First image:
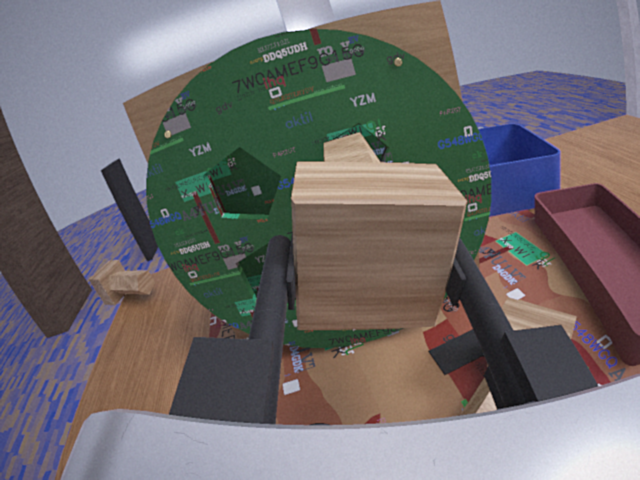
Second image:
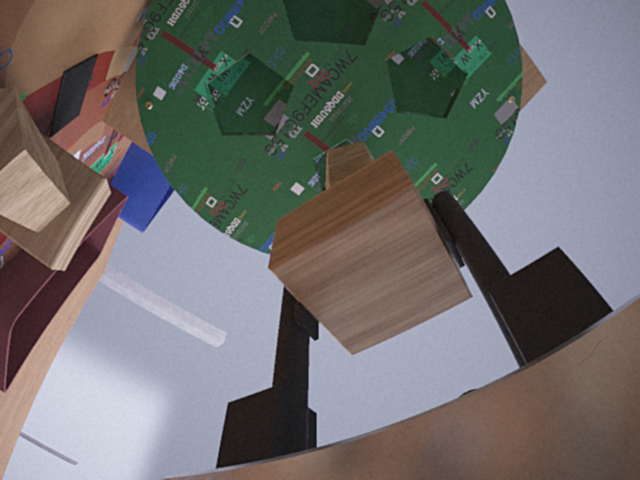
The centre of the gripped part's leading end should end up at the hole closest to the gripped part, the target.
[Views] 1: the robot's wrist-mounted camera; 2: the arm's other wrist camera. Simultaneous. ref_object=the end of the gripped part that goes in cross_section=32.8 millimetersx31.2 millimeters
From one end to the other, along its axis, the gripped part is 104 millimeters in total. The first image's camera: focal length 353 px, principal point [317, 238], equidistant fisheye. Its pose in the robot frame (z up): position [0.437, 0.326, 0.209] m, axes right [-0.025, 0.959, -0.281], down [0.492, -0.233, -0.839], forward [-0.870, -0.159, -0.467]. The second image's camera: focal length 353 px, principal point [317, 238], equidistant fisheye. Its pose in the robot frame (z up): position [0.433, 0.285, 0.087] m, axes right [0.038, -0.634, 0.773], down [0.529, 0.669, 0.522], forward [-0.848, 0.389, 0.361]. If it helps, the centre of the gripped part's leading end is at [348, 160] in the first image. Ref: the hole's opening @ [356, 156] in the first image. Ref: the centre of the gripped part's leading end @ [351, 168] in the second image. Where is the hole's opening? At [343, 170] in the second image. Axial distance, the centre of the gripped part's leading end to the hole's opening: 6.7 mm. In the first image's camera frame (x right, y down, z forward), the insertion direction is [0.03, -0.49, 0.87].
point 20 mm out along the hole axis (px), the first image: [359, 166]
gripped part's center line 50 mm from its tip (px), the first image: [358, 198]
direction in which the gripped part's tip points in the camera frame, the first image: [0.00, -0.52, 0.85]
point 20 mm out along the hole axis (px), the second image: [347, 183]
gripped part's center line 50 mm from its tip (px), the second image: [361, 208]
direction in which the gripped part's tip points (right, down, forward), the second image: [0.00, -0.52, 0.85]
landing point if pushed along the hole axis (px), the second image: [349, 164]
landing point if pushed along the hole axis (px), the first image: [348, 157]
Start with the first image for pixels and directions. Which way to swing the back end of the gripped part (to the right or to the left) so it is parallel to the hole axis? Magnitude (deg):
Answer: left, 1°
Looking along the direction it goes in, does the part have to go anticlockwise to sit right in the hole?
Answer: Yes
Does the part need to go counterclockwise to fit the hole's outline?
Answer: Yes
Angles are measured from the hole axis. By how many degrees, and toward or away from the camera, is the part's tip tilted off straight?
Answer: 2 degrees, toward the camera.
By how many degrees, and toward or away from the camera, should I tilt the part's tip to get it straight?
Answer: 2 degrees, away from the camera.
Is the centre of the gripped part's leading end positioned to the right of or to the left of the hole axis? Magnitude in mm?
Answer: left, 5 mm
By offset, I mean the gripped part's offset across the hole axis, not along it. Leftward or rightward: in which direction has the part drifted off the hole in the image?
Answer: Leftward
